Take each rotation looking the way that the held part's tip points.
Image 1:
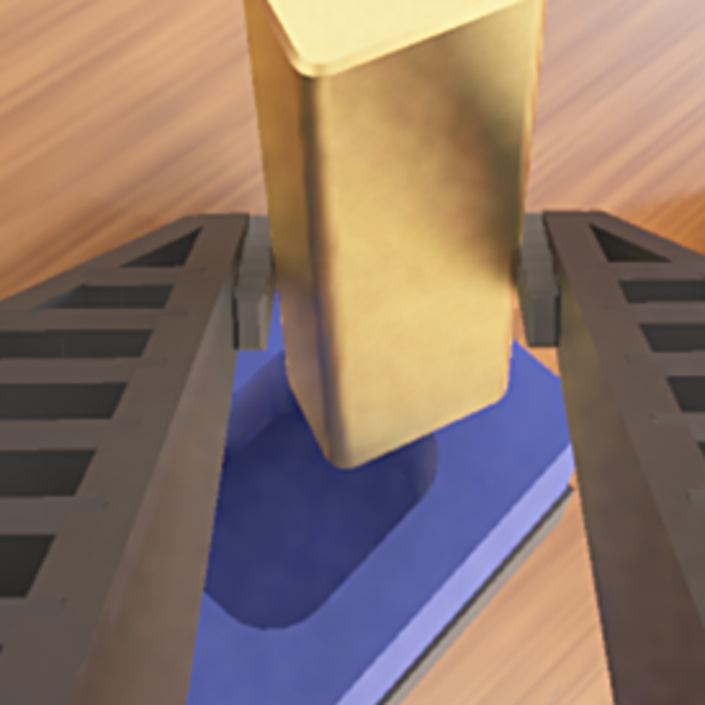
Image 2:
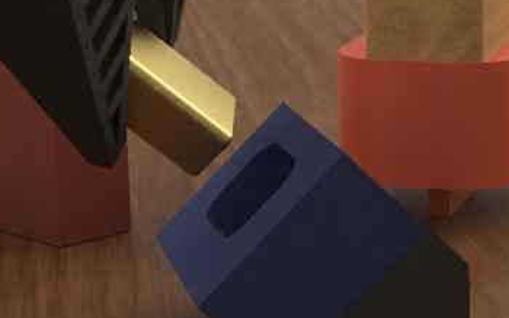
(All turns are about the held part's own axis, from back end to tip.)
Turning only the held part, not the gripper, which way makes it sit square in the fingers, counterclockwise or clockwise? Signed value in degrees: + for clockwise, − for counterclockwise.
25
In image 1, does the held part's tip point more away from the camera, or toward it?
away
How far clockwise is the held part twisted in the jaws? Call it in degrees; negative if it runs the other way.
-25
